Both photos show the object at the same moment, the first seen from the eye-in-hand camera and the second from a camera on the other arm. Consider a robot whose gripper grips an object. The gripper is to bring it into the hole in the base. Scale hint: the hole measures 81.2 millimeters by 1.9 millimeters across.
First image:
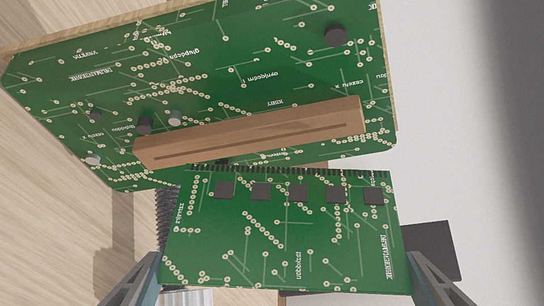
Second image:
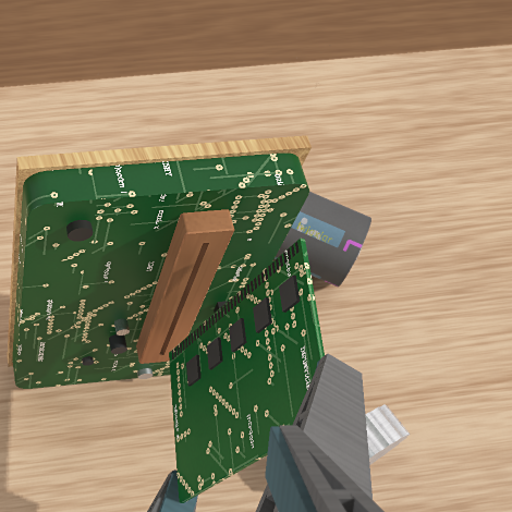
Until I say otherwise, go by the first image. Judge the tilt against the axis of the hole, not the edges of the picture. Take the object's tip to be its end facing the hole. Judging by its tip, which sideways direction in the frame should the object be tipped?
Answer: Left
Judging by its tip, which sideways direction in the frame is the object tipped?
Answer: Right
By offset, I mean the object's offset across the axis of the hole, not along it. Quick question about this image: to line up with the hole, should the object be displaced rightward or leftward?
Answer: It should be displaced leftward.
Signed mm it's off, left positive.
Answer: -17.4 mm
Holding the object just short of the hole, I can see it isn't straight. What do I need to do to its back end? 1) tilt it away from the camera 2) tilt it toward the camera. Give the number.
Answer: 1
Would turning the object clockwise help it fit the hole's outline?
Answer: No.
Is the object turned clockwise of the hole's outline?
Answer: Yes.
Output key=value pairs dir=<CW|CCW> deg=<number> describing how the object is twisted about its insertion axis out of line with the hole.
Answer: dir=CW deg=17
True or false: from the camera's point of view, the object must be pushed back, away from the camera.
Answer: False
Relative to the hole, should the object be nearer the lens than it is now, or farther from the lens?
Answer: Nearer
